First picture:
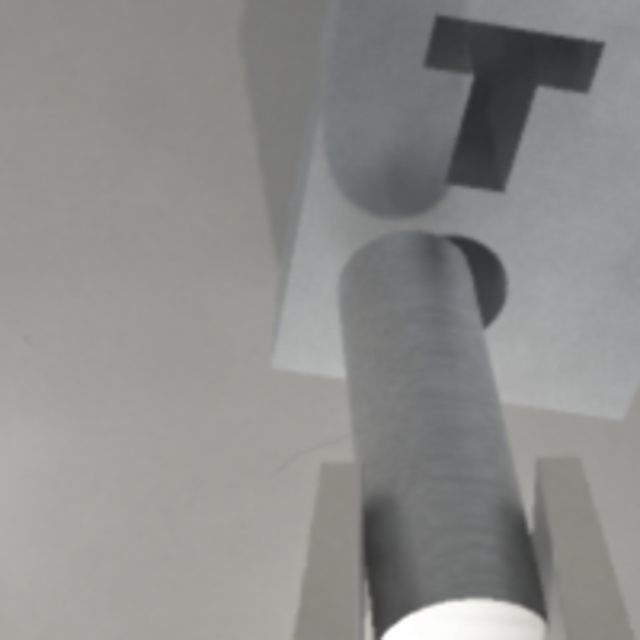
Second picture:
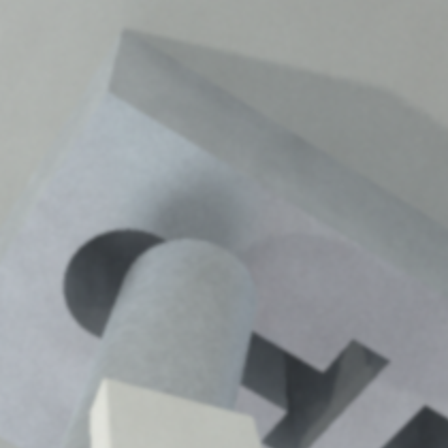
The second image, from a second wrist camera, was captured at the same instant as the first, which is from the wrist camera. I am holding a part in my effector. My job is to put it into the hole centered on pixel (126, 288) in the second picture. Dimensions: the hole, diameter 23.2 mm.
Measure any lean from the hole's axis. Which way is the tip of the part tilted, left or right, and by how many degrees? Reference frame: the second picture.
Right, 6 degrees

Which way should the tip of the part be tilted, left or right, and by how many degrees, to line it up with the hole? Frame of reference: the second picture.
Left, 6 degrees

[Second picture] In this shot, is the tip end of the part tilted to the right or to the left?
It's tilted to the right.

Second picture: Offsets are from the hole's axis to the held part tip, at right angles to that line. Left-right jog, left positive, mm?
11.0 mm

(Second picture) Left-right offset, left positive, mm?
-11.0 mm

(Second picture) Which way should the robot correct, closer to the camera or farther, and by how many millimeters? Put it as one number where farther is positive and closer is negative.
+5.2 mm

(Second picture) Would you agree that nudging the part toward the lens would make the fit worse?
Yes

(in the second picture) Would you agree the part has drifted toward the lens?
Yes

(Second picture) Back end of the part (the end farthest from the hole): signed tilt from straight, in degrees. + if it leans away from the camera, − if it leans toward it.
2°
